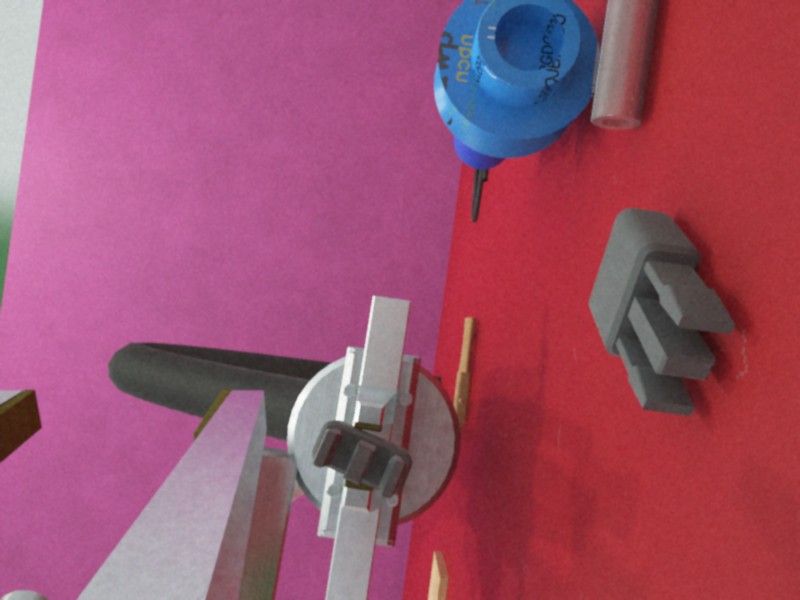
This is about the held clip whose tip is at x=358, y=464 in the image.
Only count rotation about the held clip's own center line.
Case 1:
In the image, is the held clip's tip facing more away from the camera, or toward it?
toward
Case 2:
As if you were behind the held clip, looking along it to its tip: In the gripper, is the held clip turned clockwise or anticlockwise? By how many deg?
anticlockwise, 15°
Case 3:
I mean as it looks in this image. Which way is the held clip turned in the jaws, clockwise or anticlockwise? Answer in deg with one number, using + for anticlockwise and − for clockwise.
-15
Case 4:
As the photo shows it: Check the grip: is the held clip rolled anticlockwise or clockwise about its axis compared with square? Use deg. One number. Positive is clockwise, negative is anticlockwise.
15
